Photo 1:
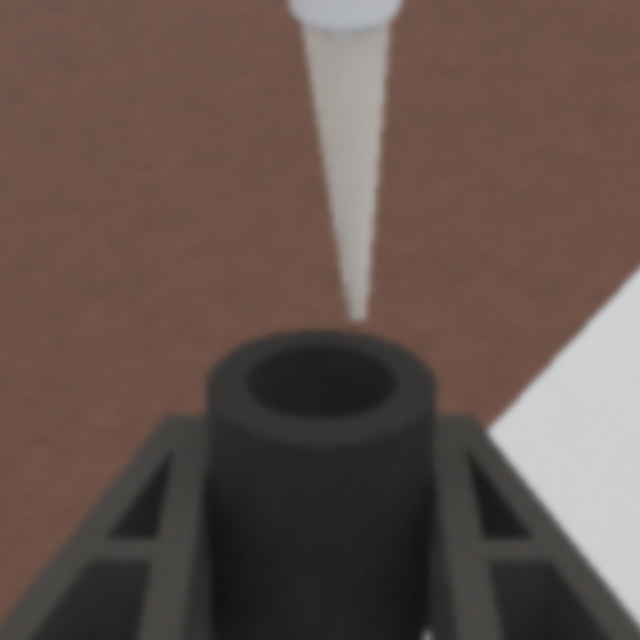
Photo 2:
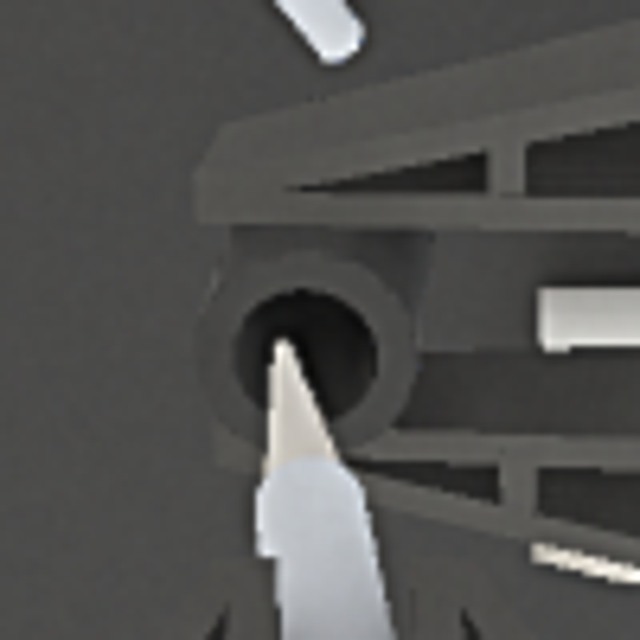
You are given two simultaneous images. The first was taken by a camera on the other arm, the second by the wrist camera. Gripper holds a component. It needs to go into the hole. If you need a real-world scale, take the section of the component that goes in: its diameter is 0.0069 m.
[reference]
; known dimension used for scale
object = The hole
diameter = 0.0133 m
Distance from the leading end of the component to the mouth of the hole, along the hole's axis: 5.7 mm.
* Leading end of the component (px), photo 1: [357, 316]
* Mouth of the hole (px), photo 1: [321, 380]
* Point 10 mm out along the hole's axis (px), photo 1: [322, 278]
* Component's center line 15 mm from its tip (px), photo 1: [351, 169]
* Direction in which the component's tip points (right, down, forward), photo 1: [0.04, 0.80, 0.59]
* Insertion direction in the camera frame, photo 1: [-0.01, 0.89, 0.46]
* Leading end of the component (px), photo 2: [282, 349]
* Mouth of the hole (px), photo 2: [305, 357]
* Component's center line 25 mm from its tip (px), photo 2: [304, 476]
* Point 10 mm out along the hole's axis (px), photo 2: [295, 400]
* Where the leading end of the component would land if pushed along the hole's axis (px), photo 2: [288, 326]
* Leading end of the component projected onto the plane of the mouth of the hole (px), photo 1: [356, 373]
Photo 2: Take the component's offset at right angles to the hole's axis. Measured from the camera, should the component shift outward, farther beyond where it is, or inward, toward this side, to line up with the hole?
Outward
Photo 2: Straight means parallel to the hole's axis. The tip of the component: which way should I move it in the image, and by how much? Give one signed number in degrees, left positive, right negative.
-10°
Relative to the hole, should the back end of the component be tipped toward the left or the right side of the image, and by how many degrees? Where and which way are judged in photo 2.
Toward the left side, 10 degrees
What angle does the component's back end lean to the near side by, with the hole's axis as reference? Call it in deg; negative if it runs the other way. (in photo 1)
9
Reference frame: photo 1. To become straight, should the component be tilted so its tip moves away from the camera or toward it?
It should be tilted so its tip moves toward the camera.
